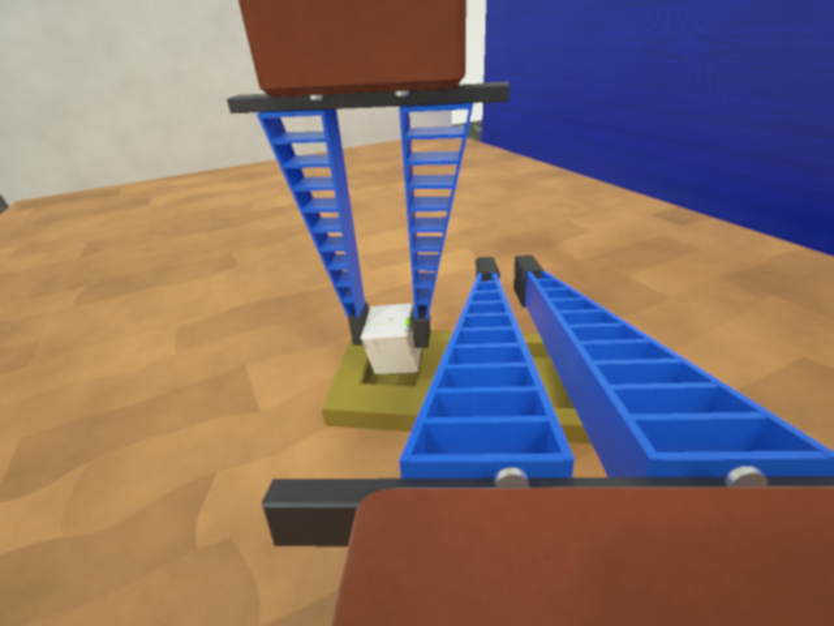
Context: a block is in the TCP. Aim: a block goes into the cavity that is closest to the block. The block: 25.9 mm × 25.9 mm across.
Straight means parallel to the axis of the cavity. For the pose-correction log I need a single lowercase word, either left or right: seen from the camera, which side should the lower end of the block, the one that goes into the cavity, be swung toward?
left
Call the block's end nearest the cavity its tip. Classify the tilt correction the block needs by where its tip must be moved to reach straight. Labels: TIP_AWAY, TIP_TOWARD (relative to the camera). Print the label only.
TIP_TOWARD
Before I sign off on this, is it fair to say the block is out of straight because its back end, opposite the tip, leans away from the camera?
No
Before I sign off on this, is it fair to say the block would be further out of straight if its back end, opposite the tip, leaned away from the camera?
No
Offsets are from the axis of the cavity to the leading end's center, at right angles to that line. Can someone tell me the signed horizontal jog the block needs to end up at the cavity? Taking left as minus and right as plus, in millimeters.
-4.7 mm
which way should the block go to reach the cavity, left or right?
left
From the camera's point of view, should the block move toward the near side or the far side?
Toward the far side.
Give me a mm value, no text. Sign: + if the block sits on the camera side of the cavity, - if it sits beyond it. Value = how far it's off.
4.3
